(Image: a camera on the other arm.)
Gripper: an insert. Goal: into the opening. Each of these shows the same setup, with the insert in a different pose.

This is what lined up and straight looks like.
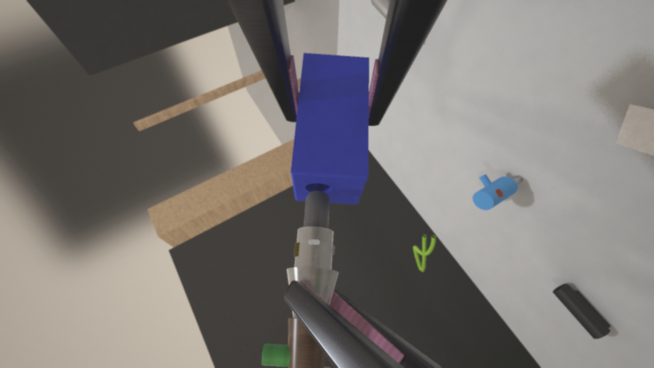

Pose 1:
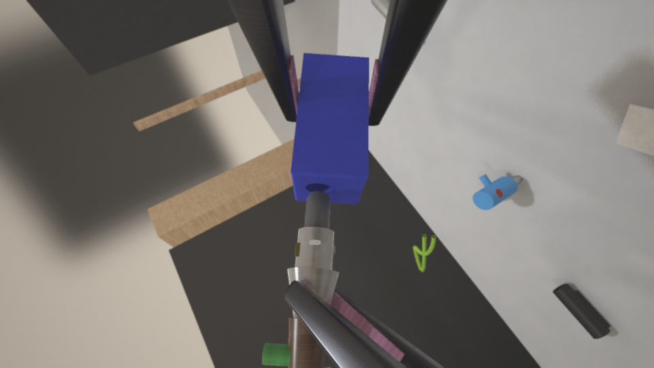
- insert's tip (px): x=319, y=194
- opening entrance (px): x=318, y=188

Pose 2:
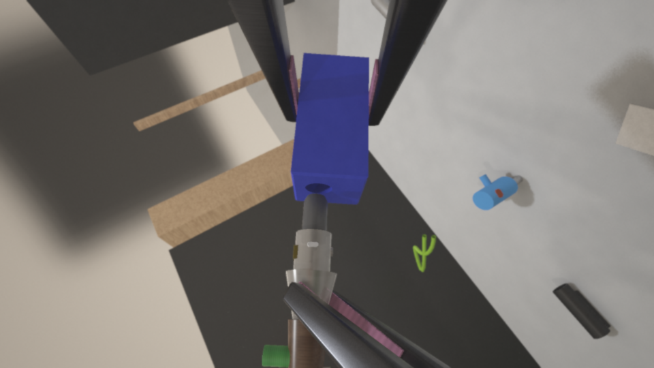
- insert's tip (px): x=316, y=196
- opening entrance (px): x=318, y=188

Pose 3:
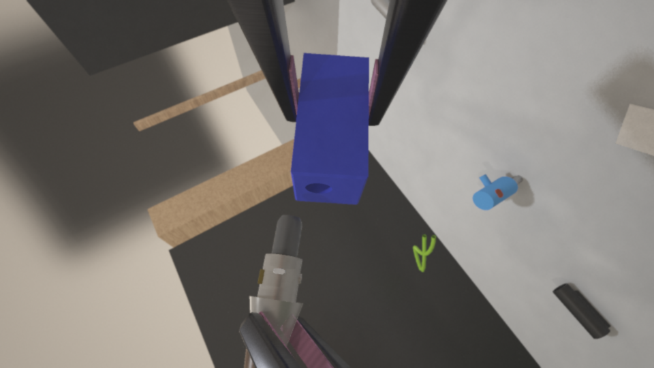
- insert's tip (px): x=290, y=217
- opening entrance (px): x=318, y=188

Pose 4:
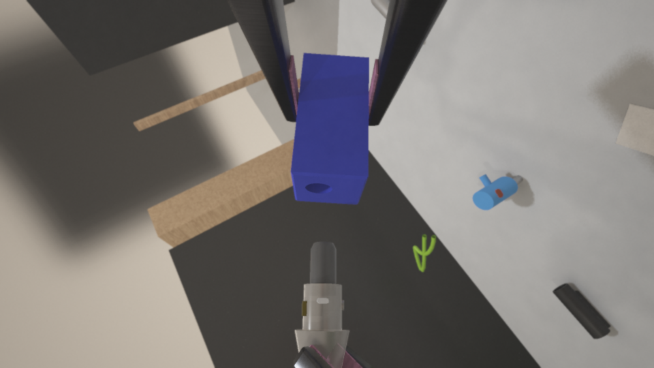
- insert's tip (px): x=323, y=243
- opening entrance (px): x=318, y=188

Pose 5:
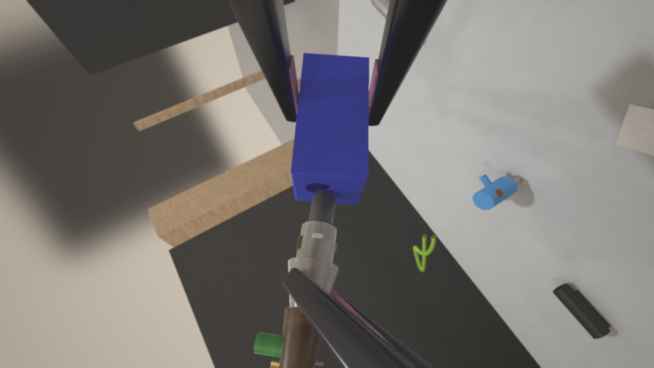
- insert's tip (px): x=325, y=194
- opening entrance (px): x=318, y=188

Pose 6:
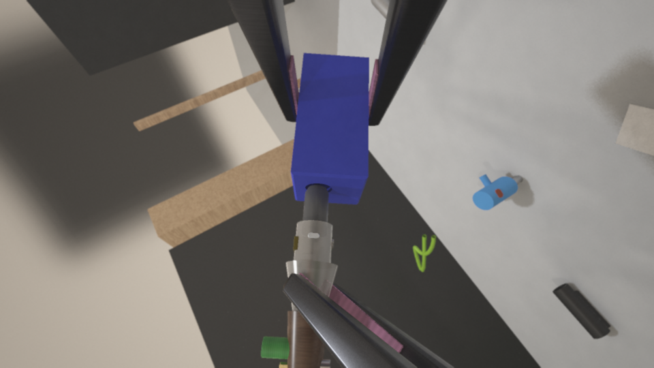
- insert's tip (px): x=317, y=188
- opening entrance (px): x=318, y=188

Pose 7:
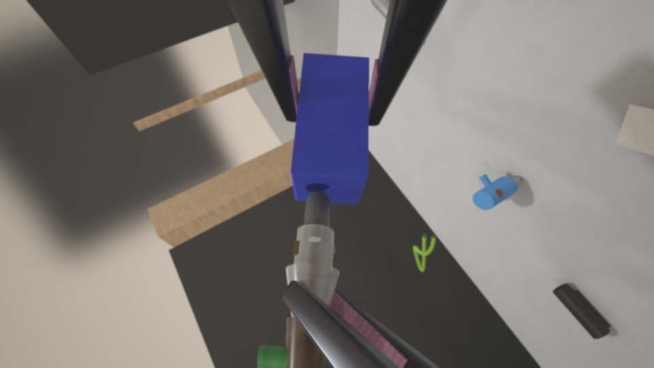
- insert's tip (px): x=318, y=195
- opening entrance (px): x=318, y=188
